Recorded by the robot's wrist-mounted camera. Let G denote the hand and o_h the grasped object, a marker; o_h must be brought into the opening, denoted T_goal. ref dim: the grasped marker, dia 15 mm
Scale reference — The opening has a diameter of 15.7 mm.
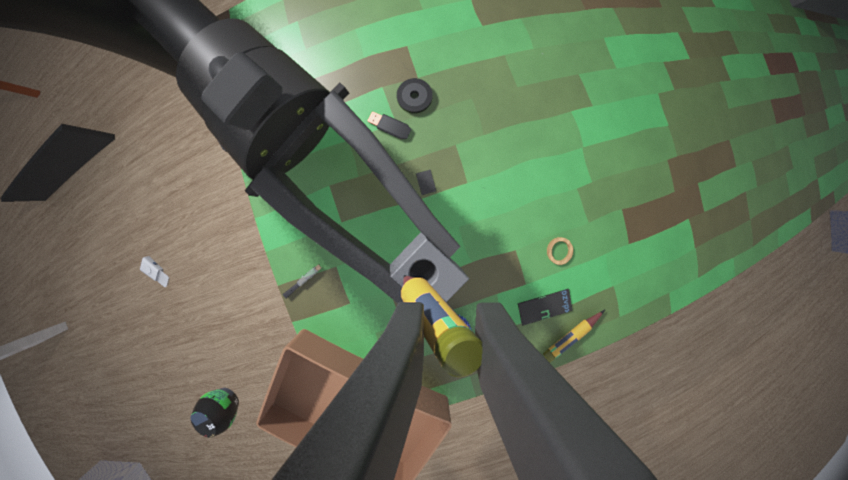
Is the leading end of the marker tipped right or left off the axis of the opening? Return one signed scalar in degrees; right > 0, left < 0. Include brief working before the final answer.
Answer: Leading end at [404, 276]
50 mm back along its center line: [428, 309]
If it were straight, that would be at [411, 311]
The difference has a component of 17.6 px right
At about 2.39 px/mm, that's 17.6 / 2.39 = 7.4 mm
Its tail end leans asin(7.4 / 50) = 9° that way, so its leading end points left
Answer: -9
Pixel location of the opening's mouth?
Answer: [423, 273]
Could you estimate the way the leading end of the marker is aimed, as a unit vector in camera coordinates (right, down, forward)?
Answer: [-0.28, -0.19, 0.94]
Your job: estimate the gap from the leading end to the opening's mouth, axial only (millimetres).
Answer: 1.1 mm
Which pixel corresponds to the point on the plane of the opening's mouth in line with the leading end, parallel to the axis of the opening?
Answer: [404, 275]
